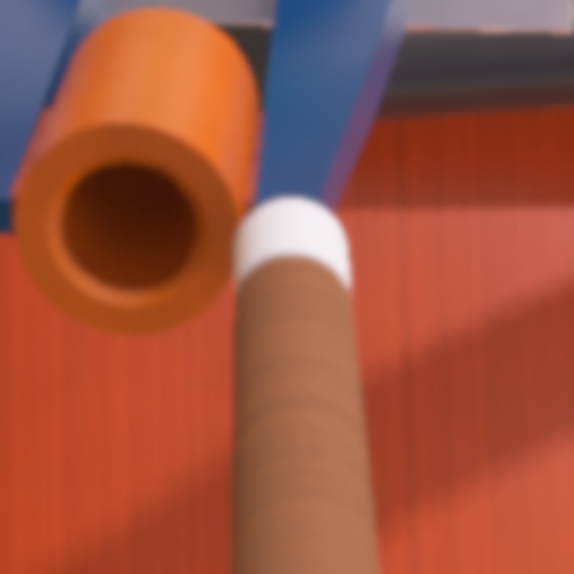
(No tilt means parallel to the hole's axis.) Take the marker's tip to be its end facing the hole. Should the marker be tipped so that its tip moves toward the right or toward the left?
Its tip should move toward the right.
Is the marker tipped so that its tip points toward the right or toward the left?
Its tip points toward the left.
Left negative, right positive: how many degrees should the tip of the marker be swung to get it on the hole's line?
3°
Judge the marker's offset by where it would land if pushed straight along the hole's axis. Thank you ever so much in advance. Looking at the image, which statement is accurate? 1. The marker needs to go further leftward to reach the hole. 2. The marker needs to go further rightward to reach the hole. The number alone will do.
1
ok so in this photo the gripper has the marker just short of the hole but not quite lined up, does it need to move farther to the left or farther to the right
farther to the left
